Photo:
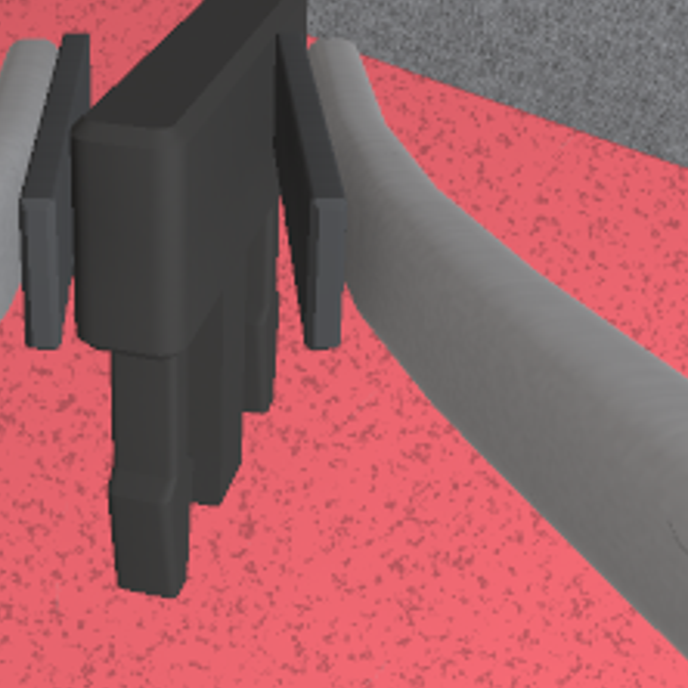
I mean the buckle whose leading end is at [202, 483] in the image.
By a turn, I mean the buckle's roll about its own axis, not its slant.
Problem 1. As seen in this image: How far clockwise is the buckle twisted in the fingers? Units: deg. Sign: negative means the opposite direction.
+17
